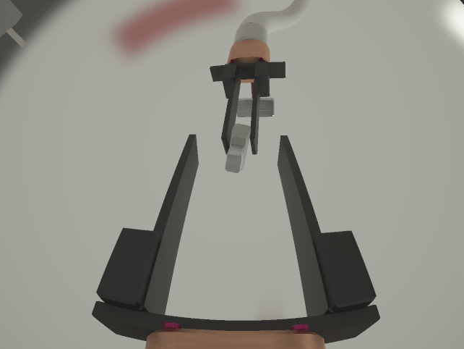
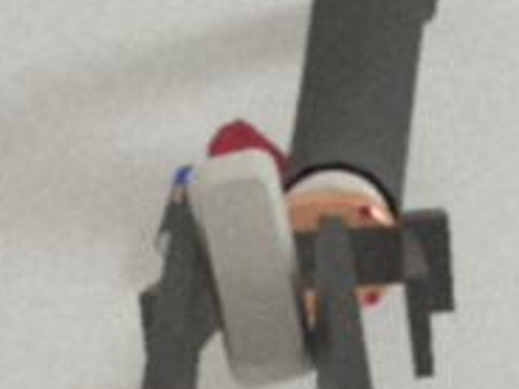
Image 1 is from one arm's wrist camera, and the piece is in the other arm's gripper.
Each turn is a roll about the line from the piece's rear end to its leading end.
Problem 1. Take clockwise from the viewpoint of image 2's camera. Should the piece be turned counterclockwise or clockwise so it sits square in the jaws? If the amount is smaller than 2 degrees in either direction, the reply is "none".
Clockwise
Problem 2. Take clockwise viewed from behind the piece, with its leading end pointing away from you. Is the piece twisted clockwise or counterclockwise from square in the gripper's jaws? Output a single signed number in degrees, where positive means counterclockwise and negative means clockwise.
13.4
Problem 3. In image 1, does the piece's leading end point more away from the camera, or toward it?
Toward
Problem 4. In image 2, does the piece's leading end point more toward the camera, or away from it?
Away
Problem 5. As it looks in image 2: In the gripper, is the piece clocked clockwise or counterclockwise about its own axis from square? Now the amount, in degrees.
Counterclockwise, 13.4 degrees
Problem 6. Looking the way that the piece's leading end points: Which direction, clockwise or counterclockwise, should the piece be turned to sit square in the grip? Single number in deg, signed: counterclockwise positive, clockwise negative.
-13.4
